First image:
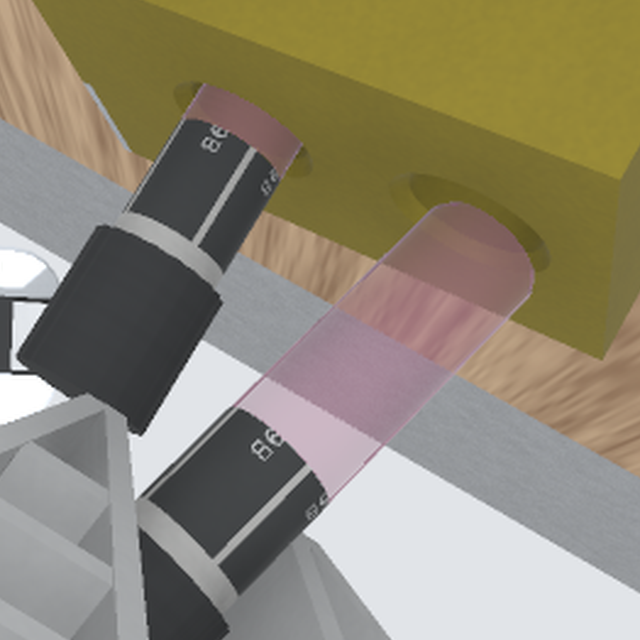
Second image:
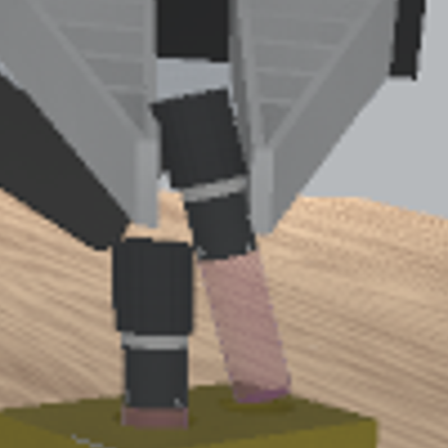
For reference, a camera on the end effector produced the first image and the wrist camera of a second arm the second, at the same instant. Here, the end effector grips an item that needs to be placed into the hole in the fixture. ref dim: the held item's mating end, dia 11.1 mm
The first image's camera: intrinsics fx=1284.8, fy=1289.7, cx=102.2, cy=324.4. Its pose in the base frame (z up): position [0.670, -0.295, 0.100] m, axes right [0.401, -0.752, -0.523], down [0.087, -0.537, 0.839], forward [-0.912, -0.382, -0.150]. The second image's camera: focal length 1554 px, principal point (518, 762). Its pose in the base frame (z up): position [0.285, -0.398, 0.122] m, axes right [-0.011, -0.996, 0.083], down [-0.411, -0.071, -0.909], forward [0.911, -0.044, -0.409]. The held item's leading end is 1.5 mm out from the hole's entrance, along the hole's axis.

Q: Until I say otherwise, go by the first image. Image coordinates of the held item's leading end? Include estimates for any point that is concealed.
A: (485, 246)
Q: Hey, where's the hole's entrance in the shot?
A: (467, 224)
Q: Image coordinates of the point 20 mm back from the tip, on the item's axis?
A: (327, 406)
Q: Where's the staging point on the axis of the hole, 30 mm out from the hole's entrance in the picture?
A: (295, 522)
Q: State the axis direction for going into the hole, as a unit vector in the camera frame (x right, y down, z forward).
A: [0.52, -0.84, 0.15]
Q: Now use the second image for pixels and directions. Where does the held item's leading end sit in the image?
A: (264, 396)
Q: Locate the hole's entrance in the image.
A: (256, 405)
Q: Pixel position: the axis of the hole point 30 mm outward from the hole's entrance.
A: (258, 238)
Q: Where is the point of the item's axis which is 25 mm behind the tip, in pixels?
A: (230, 260)
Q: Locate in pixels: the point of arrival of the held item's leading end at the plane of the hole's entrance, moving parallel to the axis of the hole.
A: (264, 403)
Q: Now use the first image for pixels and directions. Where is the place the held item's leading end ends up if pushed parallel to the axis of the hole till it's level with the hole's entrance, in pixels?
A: (493, 232)
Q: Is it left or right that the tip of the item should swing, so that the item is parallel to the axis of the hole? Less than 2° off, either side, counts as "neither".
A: left
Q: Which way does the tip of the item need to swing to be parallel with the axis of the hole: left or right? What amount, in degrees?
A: 14° left
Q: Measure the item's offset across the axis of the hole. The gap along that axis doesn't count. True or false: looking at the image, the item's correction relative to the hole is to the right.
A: False
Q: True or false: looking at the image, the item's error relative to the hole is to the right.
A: True
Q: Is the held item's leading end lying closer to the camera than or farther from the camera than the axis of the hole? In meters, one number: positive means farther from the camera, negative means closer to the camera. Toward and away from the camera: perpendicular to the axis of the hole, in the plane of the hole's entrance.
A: -0.0011
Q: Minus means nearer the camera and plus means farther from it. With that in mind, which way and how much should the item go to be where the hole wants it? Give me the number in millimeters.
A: +1.1 mm
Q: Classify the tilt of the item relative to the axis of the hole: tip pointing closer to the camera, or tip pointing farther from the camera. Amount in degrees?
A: 7° farther
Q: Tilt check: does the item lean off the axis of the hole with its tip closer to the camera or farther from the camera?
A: farther
